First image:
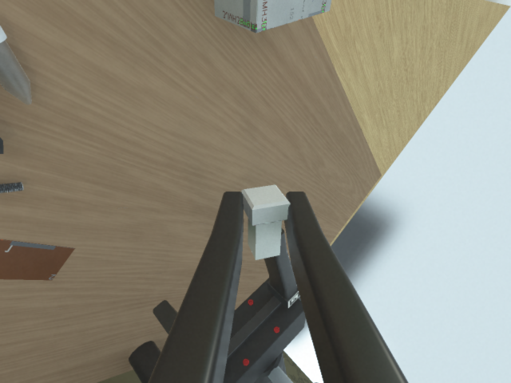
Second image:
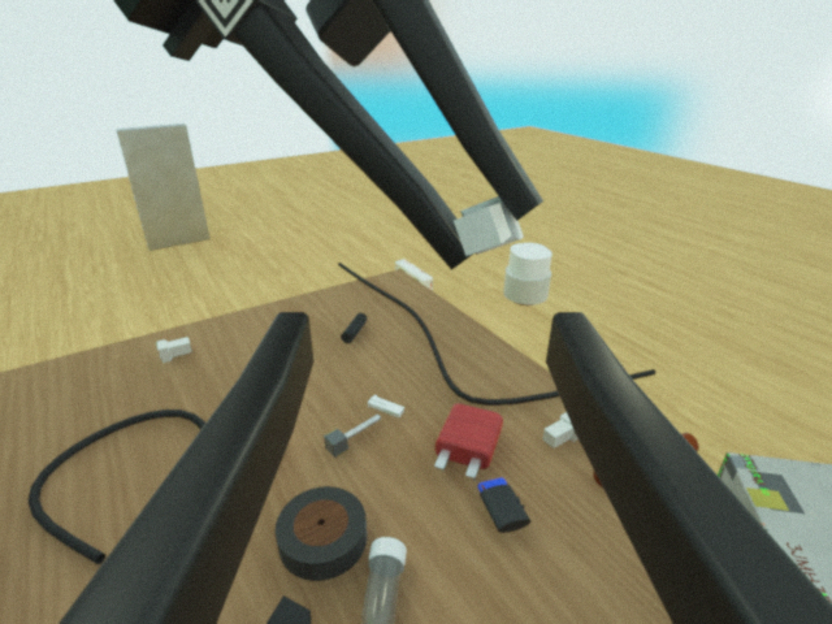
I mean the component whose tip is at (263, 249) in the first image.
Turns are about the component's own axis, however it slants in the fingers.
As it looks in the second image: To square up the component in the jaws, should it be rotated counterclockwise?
yes
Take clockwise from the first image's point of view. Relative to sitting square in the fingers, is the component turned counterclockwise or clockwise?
counterclockwise
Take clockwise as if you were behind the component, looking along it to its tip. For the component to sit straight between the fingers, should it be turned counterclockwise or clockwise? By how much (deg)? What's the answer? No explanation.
17 degrees clockwise
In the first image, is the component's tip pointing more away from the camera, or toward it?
away
